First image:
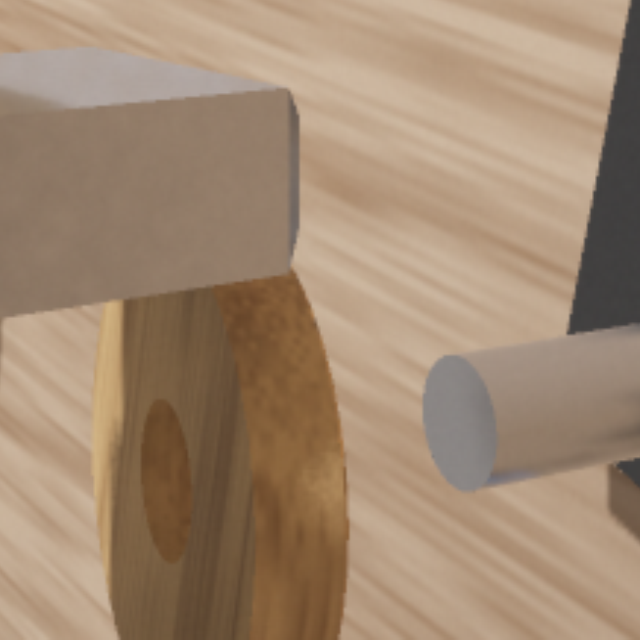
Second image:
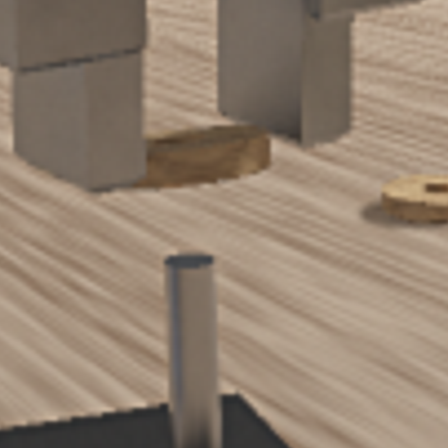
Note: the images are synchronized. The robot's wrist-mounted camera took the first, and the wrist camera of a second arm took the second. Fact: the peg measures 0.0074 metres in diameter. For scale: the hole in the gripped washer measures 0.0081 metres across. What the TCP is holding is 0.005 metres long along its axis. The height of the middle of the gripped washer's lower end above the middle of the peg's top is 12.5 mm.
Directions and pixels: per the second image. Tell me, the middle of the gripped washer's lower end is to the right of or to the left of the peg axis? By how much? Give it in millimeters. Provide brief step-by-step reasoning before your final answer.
Leading end at (179, 174), peg at (189, 260)
Gap along the axis ≈ 12.5 mm
Pushed straight on, it lands at (183, 260)
Its miss has a component of 6.2 px left
Scale that way ≈ 7.09 px/mm
Offset = 6.2 / 7.09 = 0.9 mm
Answer: 0.9 mm left

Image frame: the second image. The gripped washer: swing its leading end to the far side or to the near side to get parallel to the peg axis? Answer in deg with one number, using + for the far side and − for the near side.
7

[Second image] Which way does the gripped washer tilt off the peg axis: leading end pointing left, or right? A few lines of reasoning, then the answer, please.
Leading end at (179, 174)
10 mm back along its center line: (172, 102)
If it were straight, that would be at (176, 103)
The difference has a component of 4.7 px left
At about 7.24 px/mm, that's 4.7 / 7.24 = 0.6 mm
Its back end leans asin(0.6 / 10) = 3° that way, so its leading end points right
Answer: Right
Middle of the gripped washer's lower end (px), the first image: (253, 469)
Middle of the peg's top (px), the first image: (458, 422)
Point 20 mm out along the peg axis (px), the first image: (128, 483)
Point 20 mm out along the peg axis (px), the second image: (183, 121)
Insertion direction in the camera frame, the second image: [0.06, 0.97, 0.25]
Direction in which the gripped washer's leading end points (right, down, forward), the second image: [0.11, 0.99, 0.13]
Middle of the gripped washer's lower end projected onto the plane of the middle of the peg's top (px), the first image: (453, 432)
